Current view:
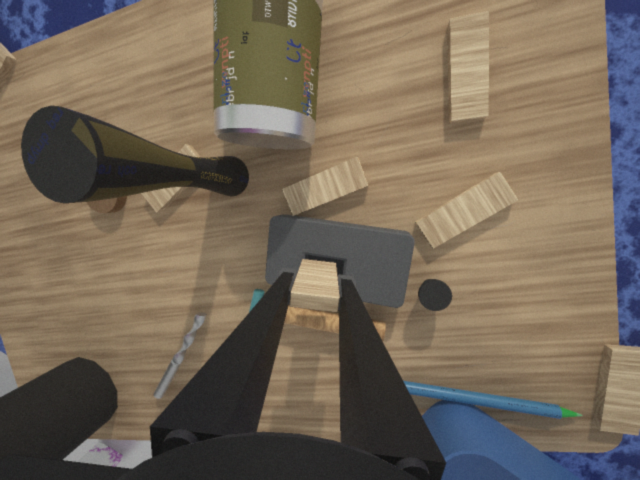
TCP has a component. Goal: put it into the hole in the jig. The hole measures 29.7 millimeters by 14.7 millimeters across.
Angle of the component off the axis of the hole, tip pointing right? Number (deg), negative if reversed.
-10
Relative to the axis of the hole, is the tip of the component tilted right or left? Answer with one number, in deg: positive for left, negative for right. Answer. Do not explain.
10
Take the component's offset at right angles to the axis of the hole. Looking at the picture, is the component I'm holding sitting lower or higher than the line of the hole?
higher
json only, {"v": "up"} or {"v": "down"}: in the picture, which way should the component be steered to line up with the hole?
{"v": "down"}
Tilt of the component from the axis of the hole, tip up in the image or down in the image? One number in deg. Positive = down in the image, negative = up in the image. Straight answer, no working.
-1
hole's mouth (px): [323, 267]
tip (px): [318, 266]
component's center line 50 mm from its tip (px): [315, 293]
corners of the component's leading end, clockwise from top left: [302, 258], [335, 262], [334, 273], [301, 269]
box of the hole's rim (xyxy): [302, 254, 344, 280]
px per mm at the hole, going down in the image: 1.3
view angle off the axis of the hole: 19°
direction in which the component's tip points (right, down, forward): [0.03, -0.18, 0.98]
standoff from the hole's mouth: 19 mm
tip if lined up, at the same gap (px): [317, 274]
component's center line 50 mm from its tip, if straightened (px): [297, 291]
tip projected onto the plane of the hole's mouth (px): [323, 259]
